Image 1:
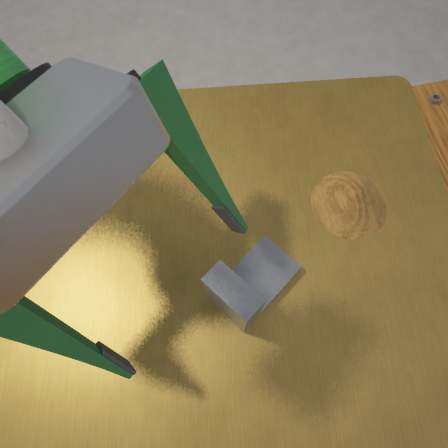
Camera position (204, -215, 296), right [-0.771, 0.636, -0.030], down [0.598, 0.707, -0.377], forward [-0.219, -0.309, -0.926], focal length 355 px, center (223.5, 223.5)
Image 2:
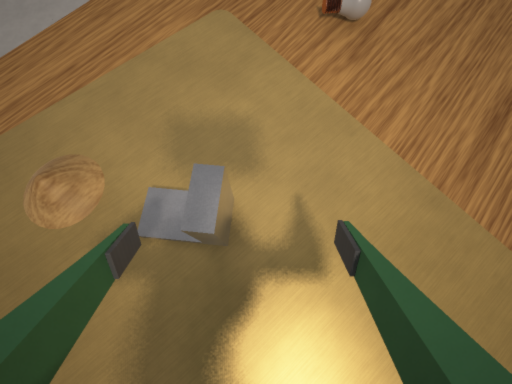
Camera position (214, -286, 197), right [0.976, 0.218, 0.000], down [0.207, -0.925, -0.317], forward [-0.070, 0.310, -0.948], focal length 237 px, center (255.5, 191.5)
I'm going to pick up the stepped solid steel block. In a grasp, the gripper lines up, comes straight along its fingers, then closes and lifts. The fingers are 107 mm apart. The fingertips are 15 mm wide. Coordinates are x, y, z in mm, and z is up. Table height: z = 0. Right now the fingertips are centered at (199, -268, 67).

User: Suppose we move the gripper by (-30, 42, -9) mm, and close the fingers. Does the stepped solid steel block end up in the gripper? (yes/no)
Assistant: yes

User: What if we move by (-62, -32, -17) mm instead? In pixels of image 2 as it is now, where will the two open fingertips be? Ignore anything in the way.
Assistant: (33, 268) and (215, 266)

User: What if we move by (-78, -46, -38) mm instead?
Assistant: (28, 284) and (191, 282)

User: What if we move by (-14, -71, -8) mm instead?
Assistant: (63, 373) and (284, 371)

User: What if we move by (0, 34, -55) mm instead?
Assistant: (186, 202) and (318, 201)

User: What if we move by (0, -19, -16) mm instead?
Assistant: (139, 270) and (323, 268)

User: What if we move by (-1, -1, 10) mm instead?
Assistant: (127, 231) and (340, 229)

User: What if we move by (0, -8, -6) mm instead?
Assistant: (138, 248) and (330, 246)

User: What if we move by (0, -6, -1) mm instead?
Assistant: (135, 245) and (333, 243)
